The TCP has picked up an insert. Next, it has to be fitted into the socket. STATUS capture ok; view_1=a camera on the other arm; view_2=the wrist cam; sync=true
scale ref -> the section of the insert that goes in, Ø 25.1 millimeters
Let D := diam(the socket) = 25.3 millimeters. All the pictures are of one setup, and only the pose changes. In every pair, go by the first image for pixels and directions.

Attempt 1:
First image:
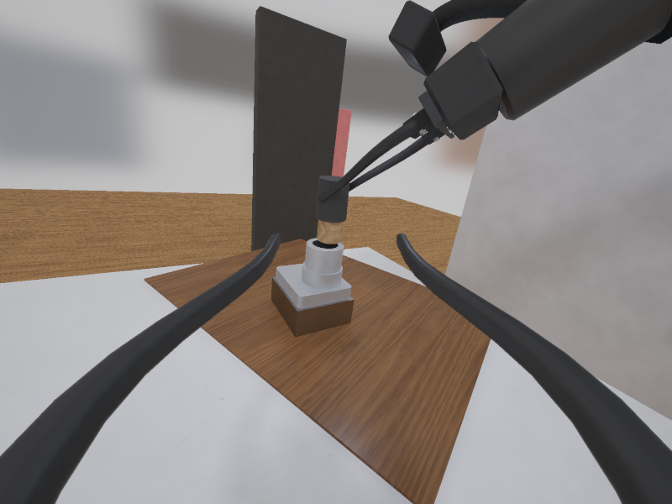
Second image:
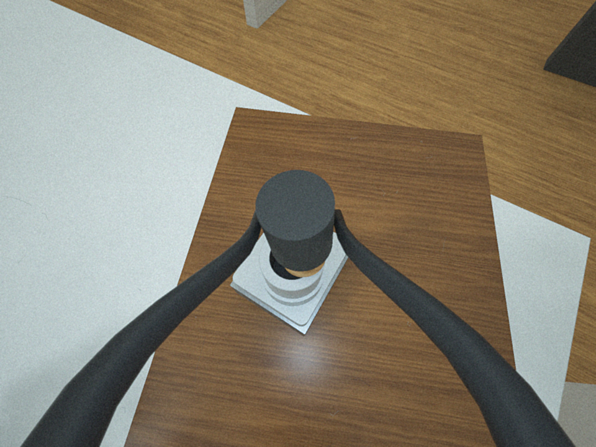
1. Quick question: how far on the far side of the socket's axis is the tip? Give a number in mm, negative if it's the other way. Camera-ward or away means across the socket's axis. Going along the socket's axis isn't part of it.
5.8

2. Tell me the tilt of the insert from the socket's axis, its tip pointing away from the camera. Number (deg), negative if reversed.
4
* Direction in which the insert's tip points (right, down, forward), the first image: [-0.10, 0.91, 0.40]

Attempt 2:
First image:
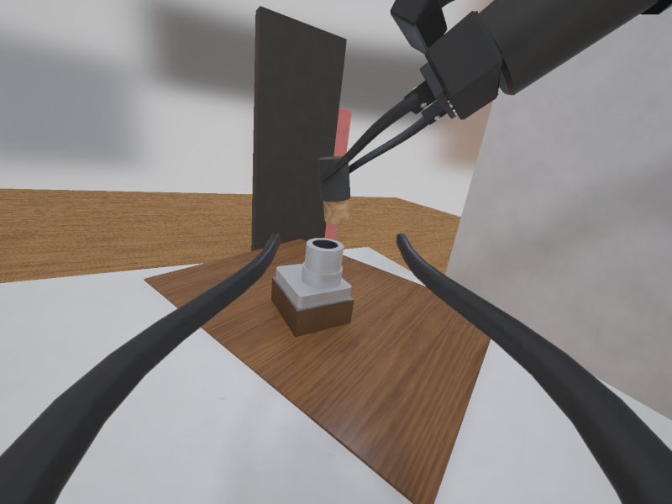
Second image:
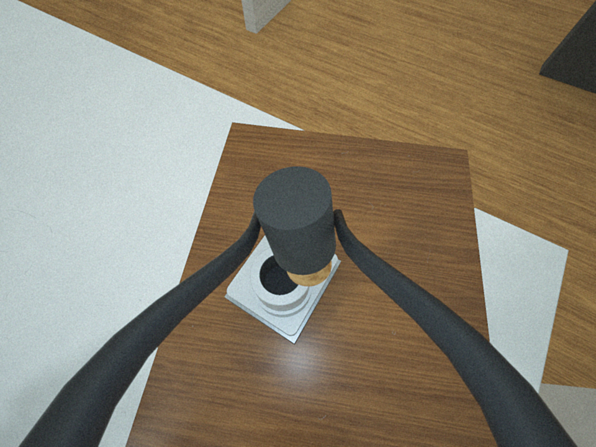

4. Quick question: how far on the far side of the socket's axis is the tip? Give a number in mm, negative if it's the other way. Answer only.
14.5

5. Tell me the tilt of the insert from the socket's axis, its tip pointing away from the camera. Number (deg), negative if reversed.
3
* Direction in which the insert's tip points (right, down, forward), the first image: [0.06, 0.92, 0.39]

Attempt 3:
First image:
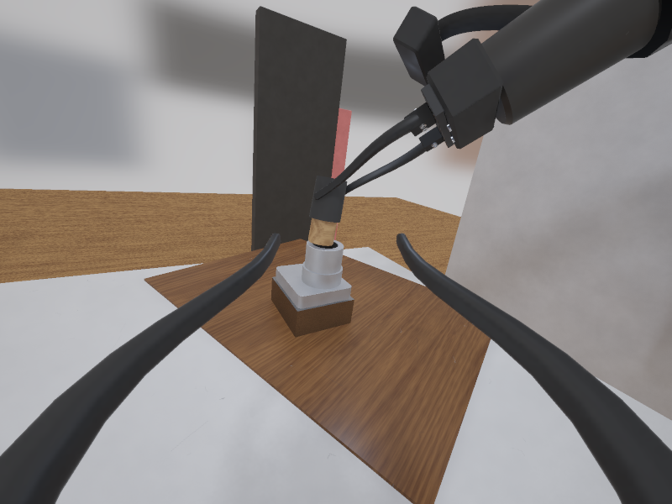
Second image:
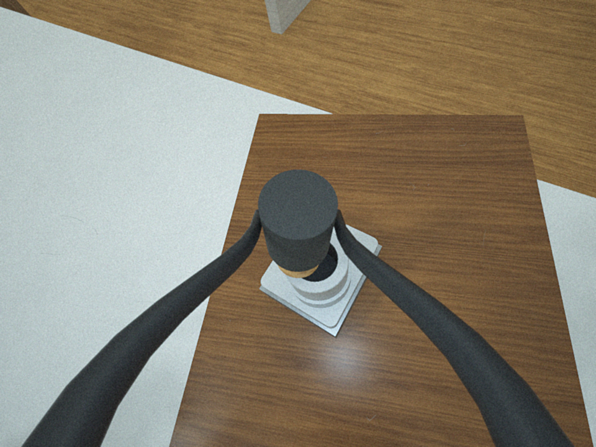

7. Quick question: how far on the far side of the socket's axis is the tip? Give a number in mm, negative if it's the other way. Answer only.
-7.7

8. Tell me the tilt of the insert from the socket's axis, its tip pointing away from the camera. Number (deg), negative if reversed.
-7
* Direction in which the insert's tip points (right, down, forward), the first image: [-0.19, 0.96, 0.21]

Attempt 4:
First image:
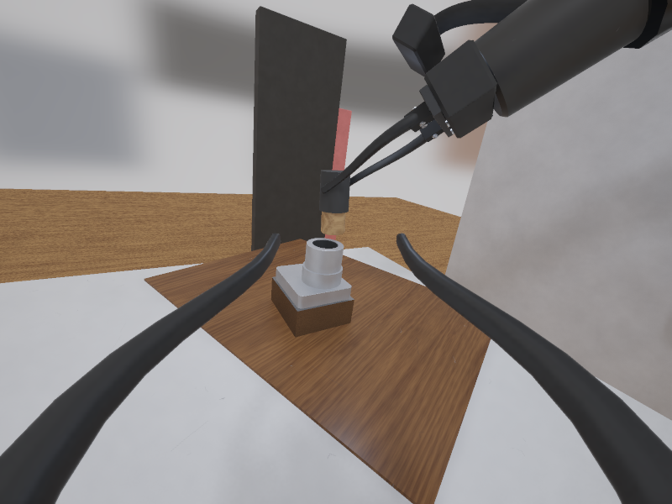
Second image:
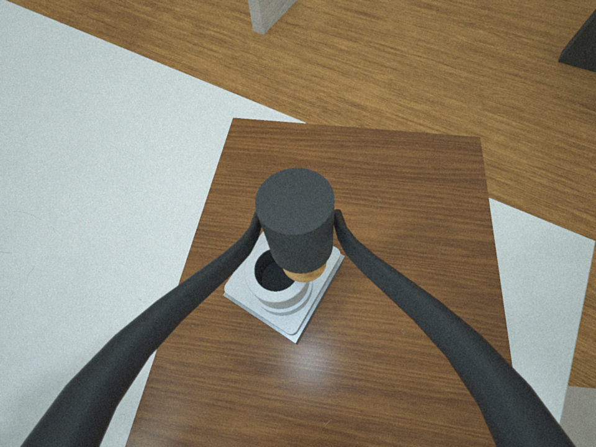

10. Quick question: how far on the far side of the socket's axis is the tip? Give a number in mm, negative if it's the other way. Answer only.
15.4

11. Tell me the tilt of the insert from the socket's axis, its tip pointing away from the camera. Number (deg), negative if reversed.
0
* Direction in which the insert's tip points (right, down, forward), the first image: [-0.05, 0.94, 0.33]

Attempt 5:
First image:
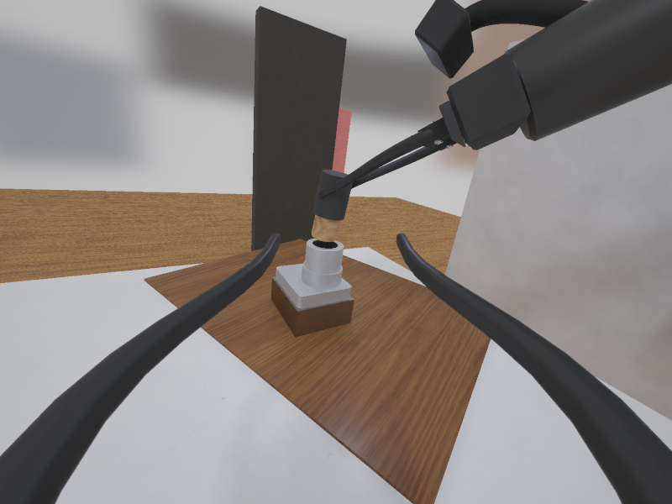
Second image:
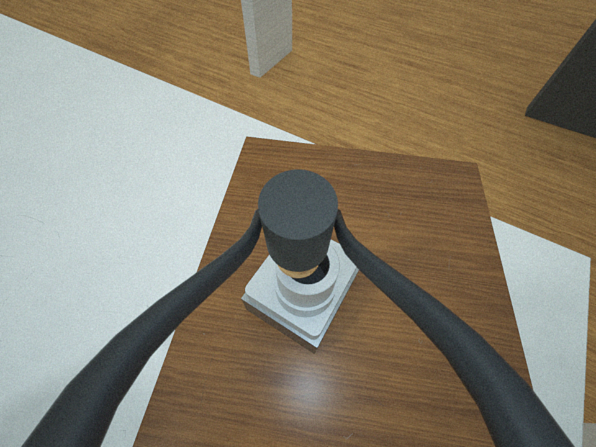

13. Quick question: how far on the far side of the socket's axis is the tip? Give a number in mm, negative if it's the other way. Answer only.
-5.2

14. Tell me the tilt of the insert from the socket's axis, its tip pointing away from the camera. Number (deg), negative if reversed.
4
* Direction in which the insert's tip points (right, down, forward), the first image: [-0.23, 0.89, 0.39]

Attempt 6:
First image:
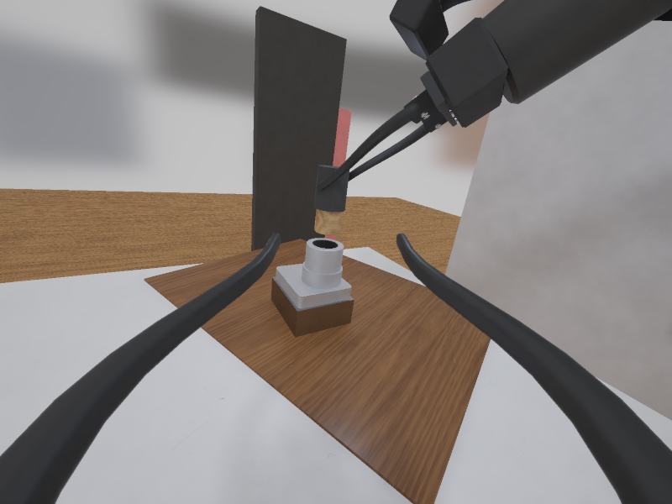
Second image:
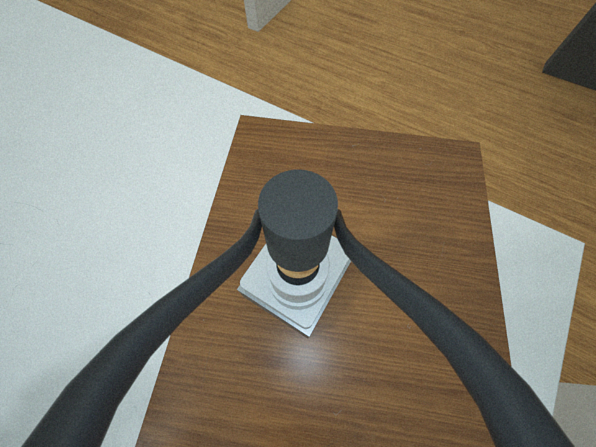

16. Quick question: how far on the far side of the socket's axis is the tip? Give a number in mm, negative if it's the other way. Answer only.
0.0

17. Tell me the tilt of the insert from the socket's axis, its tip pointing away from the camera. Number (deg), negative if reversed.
0
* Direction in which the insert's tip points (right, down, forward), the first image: [-0.12, 0.94, 0.33]
